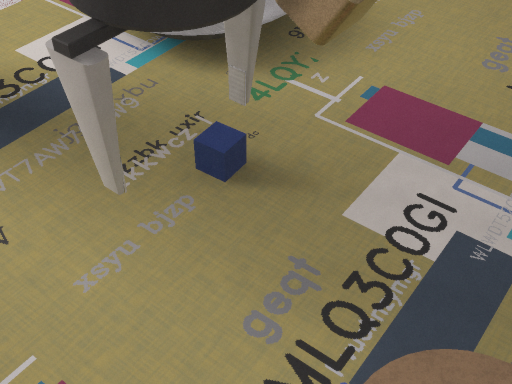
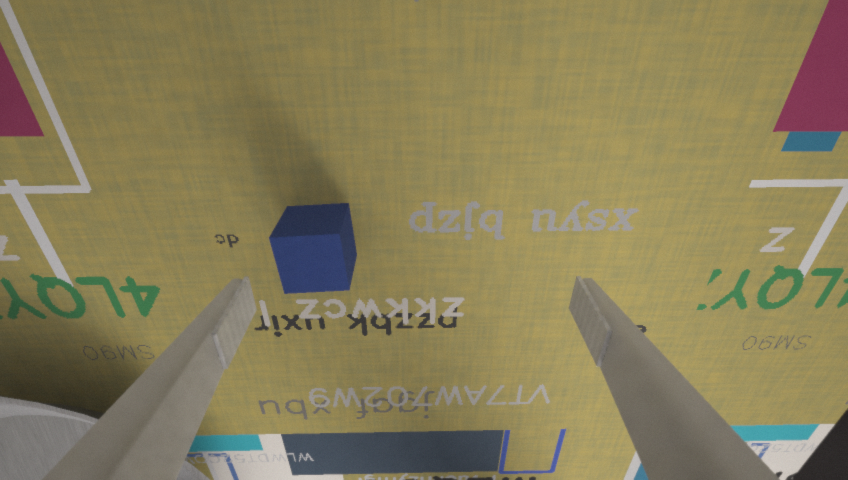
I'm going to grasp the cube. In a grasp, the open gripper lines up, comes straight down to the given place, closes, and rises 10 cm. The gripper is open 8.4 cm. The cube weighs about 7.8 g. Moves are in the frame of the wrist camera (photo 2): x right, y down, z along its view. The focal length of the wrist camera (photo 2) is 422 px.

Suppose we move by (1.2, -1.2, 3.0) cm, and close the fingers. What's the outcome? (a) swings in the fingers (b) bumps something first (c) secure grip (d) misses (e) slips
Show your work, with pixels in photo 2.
Open fingertips: (325, 244) and (575, 244)
Their height above the table: 0.6 cm
Way in: a finger hits the cube at (318, 282).
Answer: b

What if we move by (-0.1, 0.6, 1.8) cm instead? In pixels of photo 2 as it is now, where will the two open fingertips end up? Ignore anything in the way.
(273, 306) and (548, 305)
